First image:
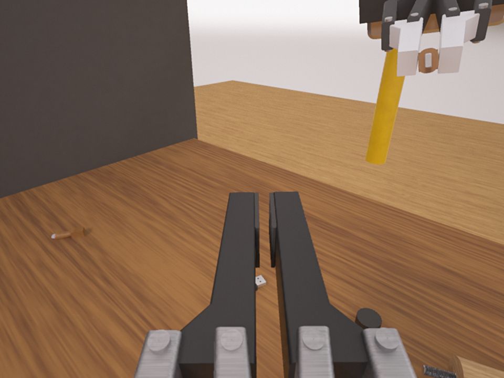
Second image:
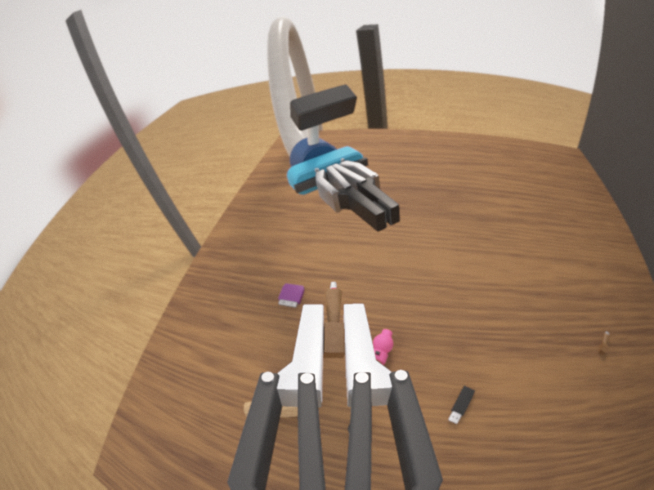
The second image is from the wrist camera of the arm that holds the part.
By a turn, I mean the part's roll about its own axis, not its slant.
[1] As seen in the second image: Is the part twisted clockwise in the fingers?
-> yes
